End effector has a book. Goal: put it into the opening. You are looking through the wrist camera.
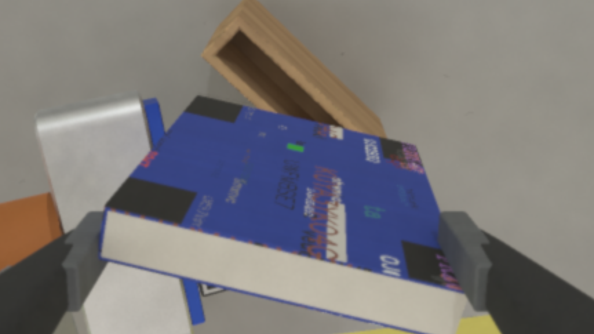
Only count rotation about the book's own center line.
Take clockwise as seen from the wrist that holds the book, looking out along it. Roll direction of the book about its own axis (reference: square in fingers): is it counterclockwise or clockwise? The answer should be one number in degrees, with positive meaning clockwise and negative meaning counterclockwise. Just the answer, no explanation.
12
